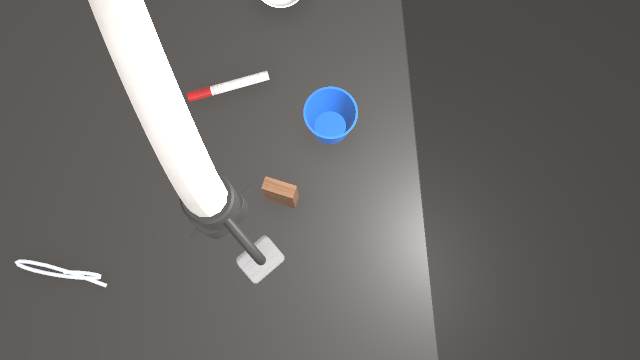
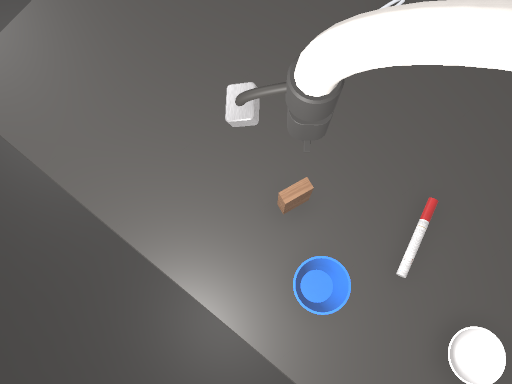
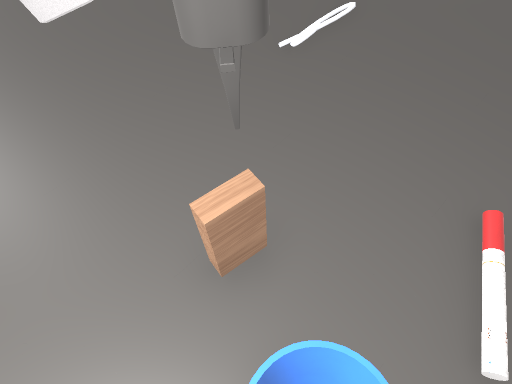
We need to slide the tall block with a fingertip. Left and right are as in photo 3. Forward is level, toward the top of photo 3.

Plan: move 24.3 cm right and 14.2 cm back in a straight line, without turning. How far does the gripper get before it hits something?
All the way
